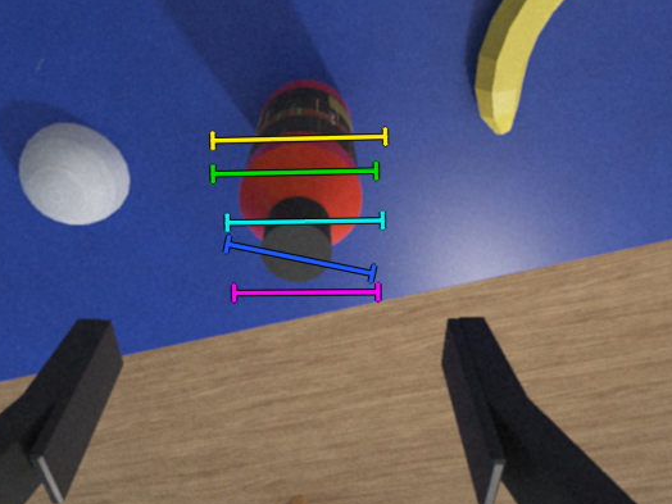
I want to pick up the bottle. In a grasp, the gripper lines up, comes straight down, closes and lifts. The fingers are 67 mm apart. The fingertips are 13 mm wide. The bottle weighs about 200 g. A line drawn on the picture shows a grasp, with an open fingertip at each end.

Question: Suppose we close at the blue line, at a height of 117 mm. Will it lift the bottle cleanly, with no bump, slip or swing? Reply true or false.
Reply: false
